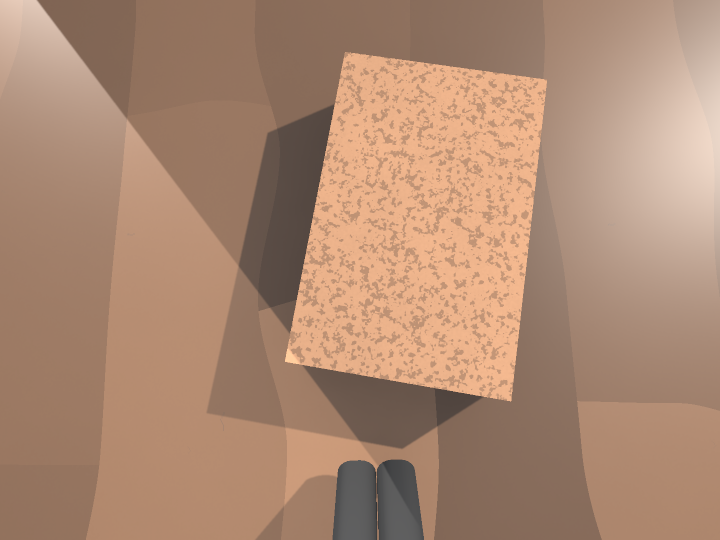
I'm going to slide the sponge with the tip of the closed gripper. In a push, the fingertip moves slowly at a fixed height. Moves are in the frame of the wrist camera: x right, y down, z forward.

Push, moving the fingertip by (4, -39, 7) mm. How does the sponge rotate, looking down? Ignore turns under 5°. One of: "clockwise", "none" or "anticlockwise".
none

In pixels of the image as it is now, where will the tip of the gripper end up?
(387, 334)

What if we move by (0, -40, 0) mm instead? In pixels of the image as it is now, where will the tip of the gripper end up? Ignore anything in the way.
(376, 335)

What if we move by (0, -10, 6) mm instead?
(375, 429)
